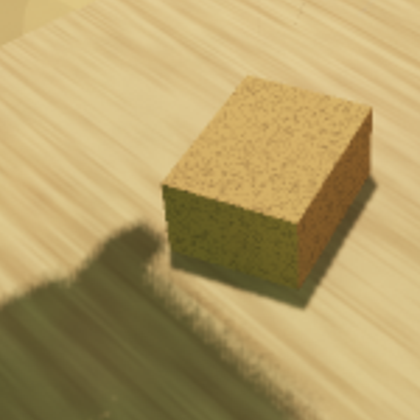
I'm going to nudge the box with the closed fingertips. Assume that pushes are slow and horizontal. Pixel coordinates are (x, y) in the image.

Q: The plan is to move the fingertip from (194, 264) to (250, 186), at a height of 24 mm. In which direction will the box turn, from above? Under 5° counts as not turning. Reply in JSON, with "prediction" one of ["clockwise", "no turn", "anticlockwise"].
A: {"prediction": "no turn"}

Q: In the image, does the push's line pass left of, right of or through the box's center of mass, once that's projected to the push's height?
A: Through it

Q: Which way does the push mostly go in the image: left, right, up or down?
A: up
